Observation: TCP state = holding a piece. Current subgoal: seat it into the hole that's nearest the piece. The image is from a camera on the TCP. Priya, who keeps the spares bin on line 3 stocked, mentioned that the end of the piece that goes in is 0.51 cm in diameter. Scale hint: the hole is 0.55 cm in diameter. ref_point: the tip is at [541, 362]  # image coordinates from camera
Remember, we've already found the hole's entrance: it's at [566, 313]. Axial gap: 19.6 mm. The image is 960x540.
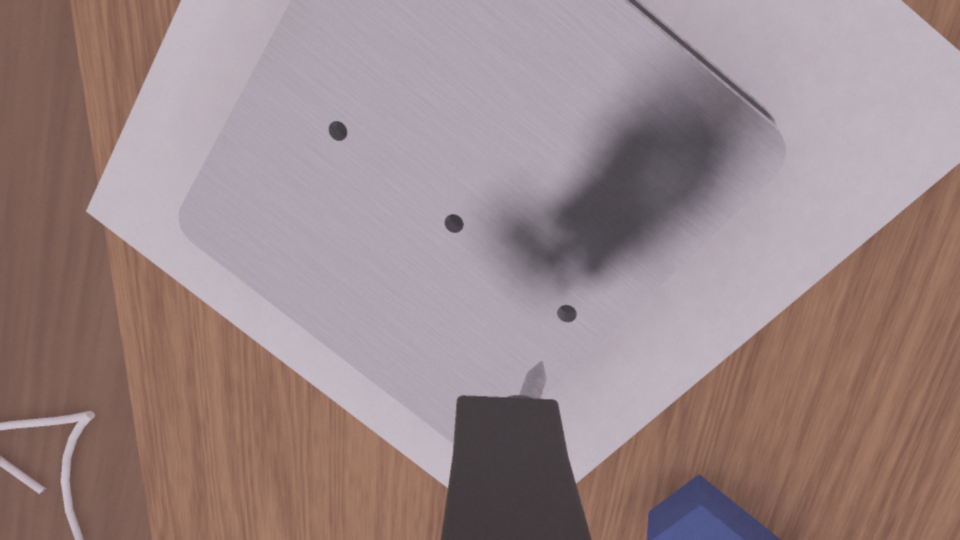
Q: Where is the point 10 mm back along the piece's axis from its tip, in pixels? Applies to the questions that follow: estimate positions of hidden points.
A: [534, 383]

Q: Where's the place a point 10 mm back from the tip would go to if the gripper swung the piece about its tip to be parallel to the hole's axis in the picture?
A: [534, 383]

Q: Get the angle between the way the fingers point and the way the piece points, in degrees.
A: 14°

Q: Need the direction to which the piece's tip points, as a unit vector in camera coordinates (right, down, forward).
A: [0.25, -0.39, 0.89]

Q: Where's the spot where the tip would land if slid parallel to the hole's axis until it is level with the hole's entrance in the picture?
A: [553, 325]

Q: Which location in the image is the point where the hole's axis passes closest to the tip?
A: [555, 349]

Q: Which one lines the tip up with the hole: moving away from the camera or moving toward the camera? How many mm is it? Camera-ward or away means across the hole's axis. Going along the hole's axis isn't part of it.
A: toward, 4.7 mm

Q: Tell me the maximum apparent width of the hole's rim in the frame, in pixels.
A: 20 px

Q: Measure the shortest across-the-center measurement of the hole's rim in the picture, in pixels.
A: 17 px

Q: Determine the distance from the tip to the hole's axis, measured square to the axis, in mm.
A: 5.3 mm
